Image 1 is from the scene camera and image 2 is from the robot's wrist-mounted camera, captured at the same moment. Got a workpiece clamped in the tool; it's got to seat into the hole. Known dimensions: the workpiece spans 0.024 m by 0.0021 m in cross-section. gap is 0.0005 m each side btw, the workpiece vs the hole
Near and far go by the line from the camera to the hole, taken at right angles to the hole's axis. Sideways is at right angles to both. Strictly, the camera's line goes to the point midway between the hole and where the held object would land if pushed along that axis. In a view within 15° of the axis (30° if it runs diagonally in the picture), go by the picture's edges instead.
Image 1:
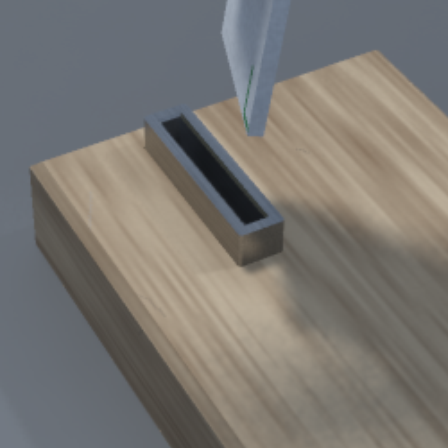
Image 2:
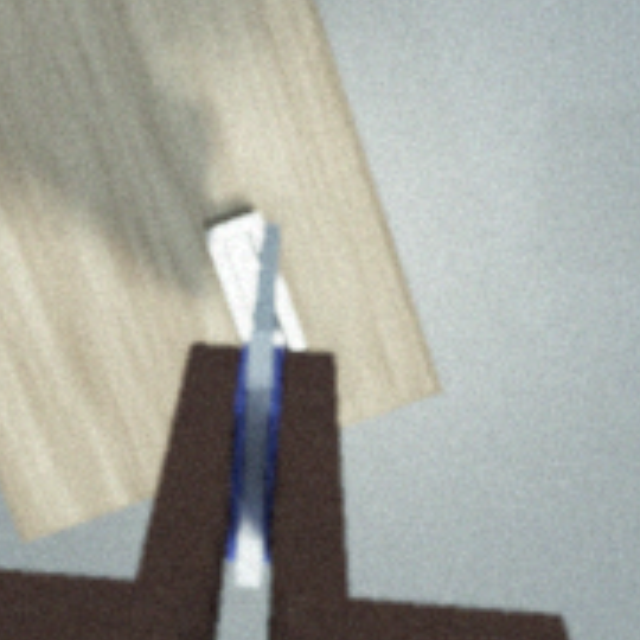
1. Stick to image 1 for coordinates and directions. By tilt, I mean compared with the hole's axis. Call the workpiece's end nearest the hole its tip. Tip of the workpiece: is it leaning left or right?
Left.
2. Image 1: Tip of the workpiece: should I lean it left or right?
Right.
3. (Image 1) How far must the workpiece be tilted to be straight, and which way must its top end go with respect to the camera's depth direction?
4.6 degrees, top end toward the camera
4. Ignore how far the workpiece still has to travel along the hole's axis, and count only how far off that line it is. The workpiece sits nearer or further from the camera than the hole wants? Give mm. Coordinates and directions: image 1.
Nearer, 6 mm.
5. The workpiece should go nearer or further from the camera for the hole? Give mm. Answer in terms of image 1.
Further, 6 mm.
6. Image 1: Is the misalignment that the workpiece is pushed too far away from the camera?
No
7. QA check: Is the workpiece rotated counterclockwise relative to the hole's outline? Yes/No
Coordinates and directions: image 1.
No
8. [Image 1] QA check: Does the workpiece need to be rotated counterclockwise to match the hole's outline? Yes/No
Yes
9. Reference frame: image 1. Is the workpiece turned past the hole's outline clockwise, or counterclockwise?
clockwise
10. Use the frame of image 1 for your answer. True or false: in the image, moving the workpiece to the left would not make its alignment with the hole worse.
True
